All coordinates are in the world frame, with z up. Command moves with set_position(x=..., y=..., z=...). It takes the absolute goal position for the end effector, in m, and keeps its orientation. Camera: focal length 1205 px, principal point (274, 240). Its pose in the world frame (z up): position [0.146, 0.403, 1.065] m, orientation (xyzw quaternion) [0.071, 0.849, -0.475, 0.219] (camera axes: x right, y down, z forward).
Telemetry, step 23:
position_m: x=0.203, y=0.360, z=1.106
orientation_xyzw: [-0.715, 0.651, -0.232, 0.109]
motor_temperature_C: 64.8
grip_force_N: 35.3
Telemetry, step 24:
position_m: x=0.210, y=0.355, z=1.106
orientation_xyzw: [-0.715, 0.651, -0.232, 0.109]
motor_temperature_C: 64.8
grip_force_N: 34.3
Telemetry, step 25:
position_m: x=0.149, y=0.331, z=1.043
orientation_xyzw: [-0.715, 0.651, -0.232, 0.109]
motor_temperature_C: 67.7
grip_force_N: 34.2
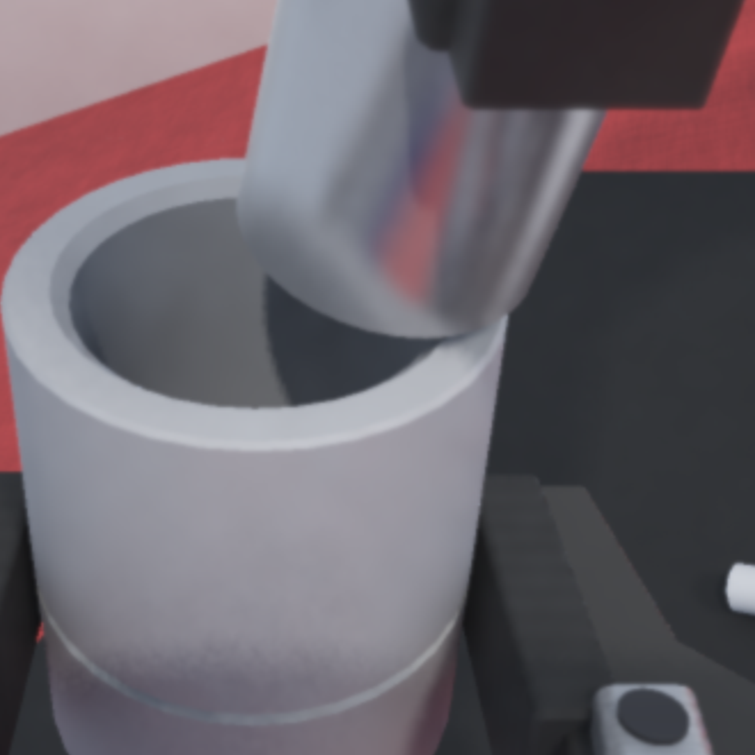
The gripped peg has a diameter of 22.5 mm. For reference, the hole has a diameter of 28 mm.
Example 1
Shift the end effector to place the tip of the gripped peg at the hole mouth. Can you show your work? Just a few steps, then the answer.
Now at x=0.149, y=0.331, z=1.043
Move by x=0.009, y=0.002, z=0.002
x: 0.149 + 0.009 = 0.158
y: 0.331 + 0.002 = 0.333
z: 1.043 + 0.002 = 1.045
Answer: set_position(x=0.158, y=0.333, z=1.045)

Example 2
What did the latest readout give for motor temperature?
67.7 C

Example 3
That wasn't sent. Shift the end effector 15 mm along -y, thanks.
set_position(x=0.149, y=0.316, z=1.043)
